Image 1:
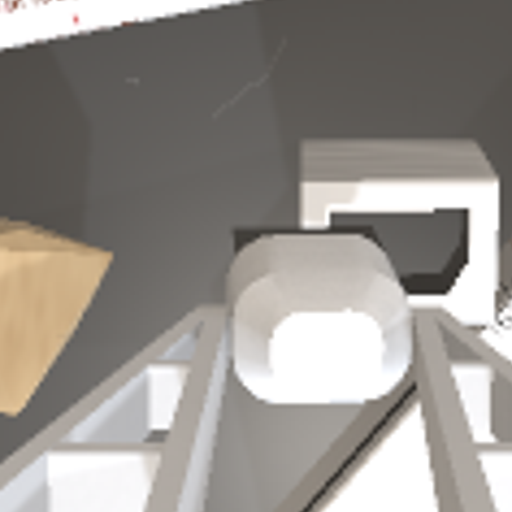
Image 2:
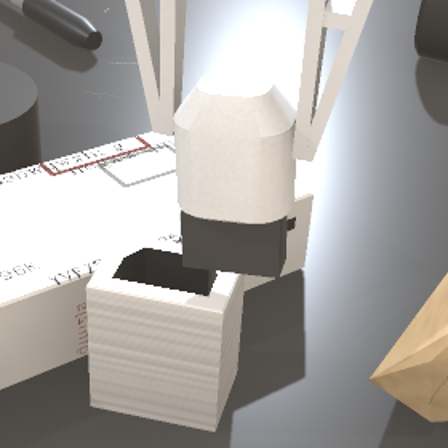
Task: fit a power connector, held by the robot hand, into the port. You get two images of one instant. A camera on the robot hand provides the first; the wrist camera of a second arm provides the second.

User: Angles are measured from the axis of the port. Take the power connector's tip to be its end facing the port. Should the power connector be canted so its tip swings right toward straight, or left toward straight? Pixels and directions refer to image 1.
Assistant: Right
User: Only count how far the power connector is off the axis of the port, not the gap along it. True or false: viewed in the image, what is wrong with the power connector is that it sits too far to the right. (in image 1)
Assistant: False
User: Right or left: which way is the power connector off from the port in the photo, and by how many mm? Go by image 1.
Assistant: Left, 14.4 mm
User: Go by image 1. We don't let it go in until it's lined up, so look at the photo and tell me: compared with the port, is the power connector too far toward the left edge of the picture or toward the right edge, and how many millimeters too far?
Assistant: Toward the left edge, 14.4 mm
